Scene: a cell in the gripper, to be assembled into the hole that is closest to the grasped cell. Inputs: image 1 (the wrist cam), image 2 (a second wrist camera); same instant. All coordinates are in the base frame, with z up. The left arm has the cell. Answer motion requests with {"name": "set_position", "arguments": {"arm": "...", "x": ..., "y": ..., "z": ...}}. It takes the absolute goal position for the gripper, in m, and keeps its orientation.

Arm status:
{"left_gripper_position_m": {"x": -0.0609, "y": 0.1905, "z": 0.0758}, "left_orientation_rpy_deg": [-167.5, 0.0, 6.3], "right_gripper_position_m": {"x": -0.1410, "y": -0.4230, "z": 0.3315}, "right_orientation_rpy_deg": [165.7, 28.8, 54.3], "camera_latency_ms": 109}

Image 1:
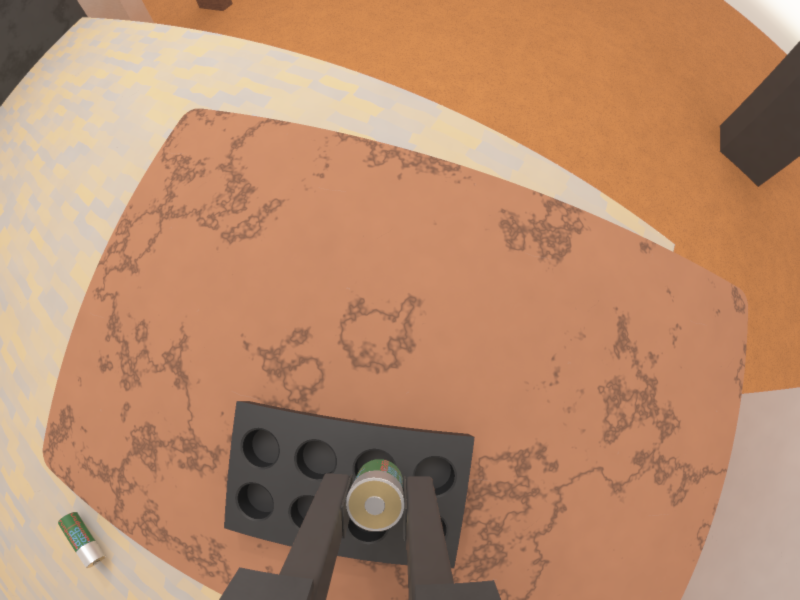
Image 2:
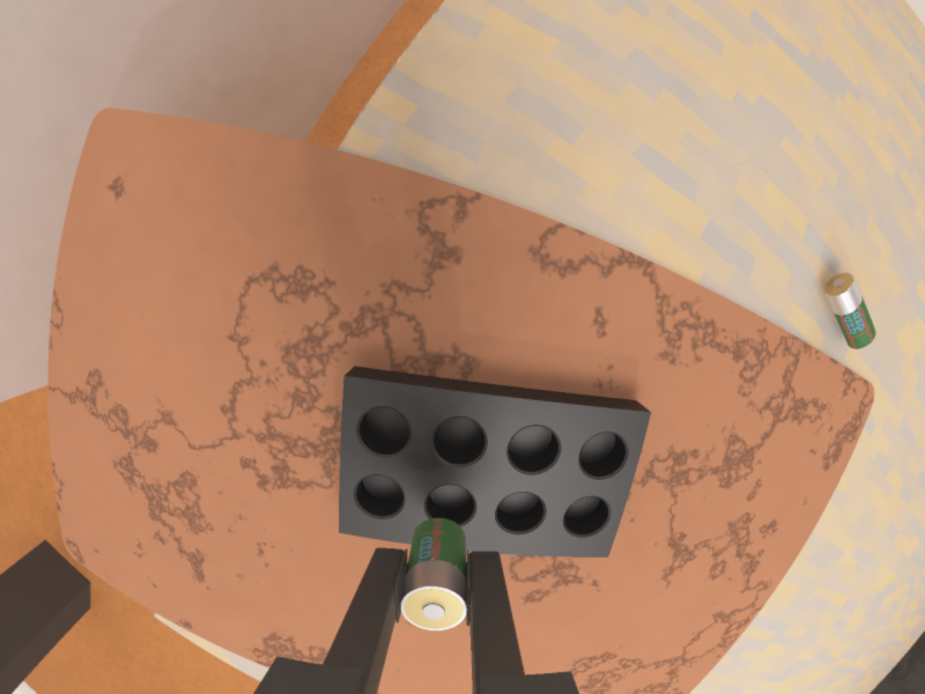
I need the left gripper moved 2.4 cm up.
{"name": "set_position", "arguments": {"arm": "left", "x": -0.0609, "y": 0.1905, "z": 0.0998}}
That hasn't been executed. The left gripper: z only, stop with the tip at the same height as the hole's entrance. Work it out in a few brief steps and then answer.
Now at {"x": -0.0609, "y": 0.1905, "z": 0.0758}
Move by {"x": 0.0000, "y": 0.0000, "z": -0.0309}
x: -0.0609 + 0.0000 = -0.0609
y: 0.1905 + 0.0000 = 0.1905
z: 0.0758 - 0.0309 = 0.0449
Answer: {"name": "set_position", "arguments": {"arm": "left", "x": -0.0609, "y": 0.1905, "z": 0.0449}}
